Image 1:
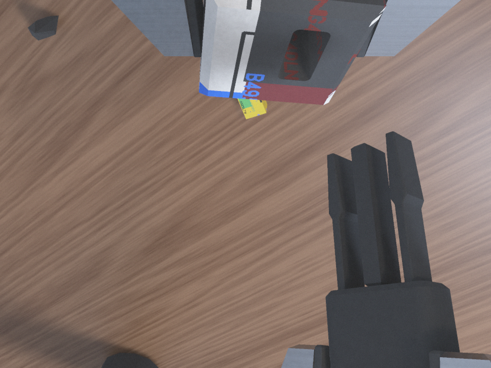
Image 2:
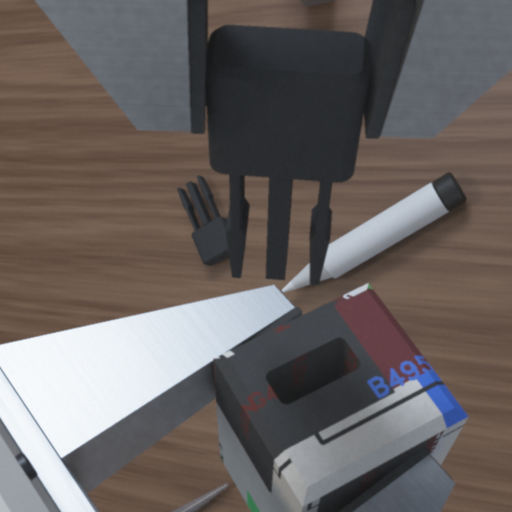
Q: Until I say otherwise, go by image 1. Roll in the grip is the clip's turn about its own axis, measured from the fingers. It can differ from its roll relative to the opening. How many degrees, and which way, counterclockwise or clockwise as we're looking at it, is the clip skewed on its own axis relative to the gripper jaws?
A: 6 degrees clockwise
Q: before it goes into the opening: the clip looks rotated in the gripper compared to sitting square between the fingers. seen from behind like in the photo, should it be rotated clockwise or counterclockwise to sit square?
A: counterclockwise
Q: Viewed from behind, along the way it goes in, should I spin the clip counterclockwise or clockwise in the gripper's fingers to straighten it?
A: counterclockwise
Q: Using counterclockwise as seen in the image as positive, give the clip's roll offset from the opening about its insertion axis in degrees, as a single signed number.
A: -35
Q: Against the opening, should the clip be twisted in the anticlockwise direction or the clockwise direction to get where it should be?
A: anticlockwise
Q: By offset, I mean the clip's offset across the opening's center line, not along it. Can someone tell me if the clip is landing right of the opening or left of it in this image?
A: It's landing right of it.
